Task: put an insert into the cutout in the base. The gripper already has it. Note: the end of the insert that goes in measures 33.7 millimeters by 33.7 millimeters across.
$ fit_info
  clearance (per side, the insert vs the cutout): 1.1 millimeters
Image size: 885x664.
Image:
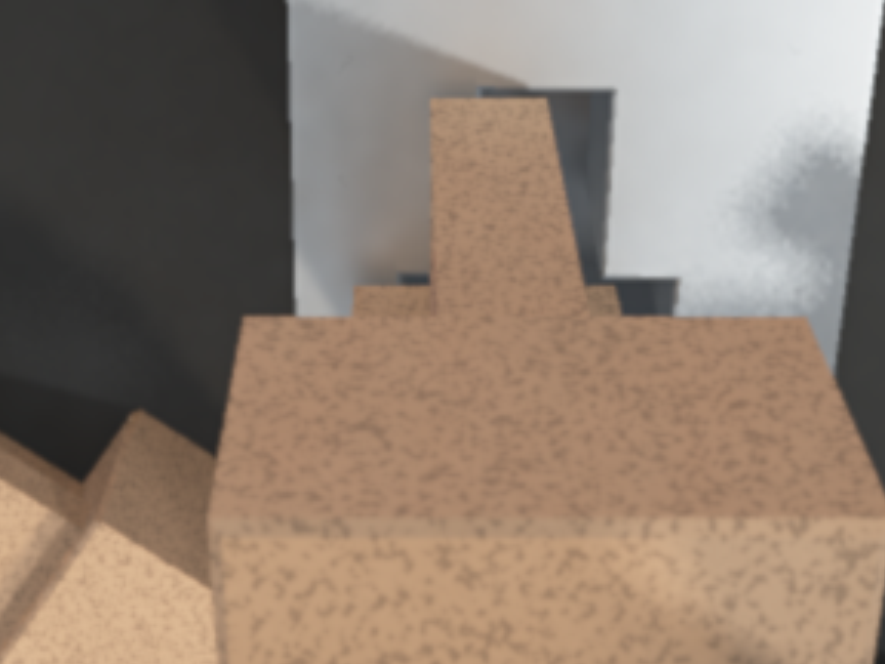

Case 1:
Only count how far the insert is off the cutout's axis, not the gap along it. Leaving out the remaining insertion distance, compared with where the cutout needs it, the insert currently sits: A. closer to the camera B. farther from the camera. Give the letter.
A

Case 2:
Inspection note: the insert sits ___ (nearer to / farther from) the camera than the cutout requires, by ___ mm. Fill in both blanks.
Nearer to, 1.8 mm

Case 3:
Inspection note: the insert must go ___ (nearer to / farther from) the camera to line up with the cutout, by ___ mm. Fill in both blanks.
Farther from, 1.8 mm

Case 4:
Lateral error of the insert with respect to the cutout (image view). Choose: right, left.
Left

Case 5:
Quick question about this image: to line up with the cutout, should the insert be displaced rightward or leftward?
It should be displaced rightward.

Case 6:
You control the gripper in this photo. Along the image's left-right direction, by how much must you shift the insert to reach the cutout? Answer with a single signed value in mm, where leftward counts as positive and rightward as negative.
-7.0 mm
